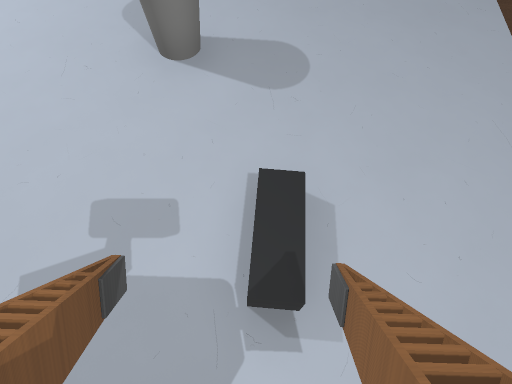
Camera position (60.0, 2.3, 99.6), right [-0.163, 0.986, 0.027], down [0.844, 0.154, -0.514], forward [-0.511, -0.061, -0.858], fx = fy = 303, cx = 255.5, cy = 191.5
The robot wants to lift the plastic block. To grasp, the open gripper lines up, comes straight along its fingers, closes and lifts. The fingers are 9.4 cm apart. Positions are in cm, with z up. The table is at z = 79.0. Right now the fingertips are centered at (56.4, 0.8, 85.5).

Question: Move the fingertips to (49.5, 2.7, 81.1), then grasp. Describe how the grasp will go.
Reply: It's held firmly, and lifts cleanly.

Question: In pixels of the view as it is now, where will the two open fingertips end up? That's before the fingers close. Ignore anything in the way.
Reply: (211, 198) and (346, 203)

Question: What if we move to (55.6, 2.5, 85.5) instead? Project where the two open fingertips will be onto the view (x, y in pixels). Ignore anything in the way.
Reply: (167, 263) and (366, 270)

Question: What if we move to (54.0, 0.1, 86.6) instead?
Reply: (122, 213) and (322, 221)

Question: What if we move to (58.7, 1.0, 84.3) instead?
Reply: (119, 329) and (324, 336)

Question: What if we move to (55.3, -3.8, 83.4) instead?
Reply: (65, 250) and (236, 256)
